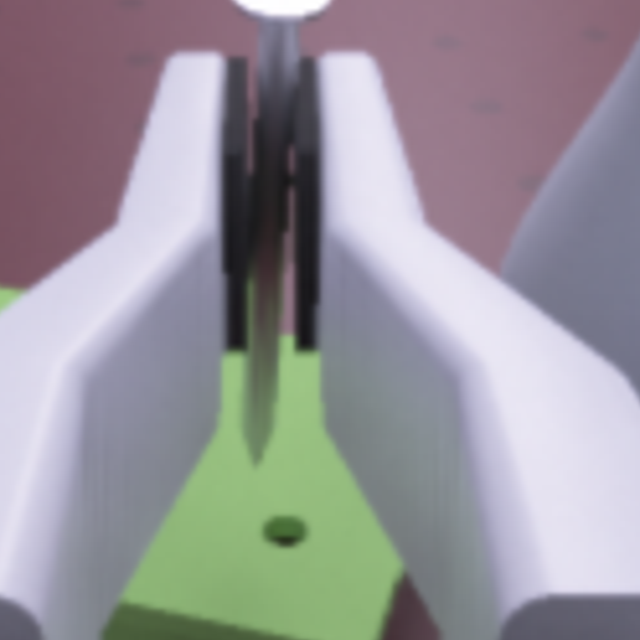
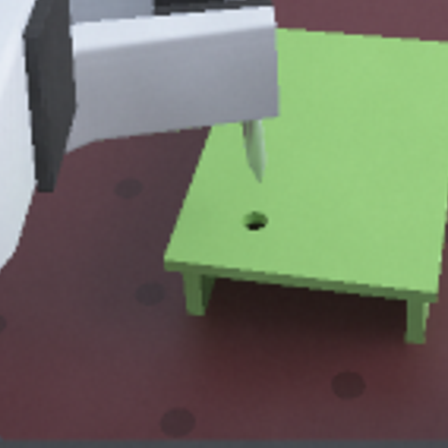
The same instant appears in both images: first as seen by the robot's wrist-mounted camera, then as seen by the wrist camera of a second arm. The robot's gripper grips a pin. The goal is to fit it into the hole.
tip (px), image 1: (255, 466)
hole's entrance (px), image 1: (285, 530)
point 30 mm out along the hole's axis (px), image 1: (286, 258)
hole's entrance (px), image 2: (254, 221)
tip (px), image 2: (259, 181)
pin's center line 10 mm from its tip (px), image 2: (254, 140)
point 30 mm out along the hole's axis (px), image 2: (246, 85)
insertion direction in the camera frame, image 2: [0.04, 0.83, 0.56]
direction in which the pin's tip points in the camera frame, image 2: [0.09, 0.80, 0.60]
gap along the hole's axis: 6.4 mm
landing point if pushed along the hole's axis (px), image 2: (261, 209)
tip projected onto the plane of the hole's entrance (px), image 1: (255, 521)
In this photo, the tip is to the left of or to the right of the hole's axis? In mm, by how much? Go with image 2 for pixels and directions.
right, 1.3 mm
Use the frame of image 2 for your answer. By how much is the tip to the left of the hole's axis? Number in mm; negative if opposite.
-1.3
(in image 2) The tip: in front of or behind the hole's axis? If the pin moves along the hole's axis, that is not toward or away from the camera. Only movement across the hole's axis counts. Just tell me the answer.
behind
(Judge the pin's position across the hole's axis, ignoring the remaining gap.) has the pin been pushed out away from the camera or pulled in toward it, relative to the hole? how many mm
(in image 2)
pushed out away from the camera, 2.9 mm
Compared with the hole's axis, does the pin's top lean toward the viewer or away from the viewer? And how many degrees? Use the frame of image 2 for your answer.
toward, 3°
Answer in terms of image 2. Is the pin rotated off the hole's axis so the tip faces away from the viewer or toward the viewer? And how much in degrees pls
away, 3°
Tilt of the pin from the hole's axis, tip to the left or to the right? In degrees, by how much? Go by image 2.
right, 3°
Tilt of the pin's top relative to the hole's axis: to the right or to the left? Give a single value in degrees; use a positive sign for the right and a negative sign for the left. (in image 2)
-3
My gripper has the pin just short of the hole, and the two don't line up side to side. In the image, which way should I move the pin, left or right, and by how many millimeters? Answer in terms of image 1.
Right, 2.8 mm
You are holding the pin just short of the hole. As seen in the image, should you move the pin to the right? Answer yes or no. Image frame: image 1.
Yes
